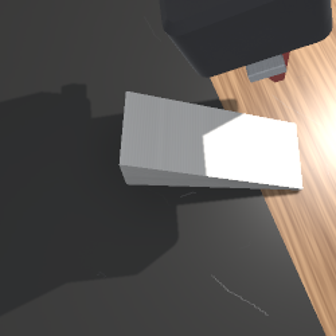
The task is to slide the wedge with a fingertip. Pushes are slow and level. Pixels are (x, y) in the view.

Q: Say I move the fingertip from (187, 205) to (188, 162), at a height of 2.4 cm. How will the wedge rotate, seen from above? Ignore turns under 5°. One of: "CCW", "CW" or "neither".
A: neither
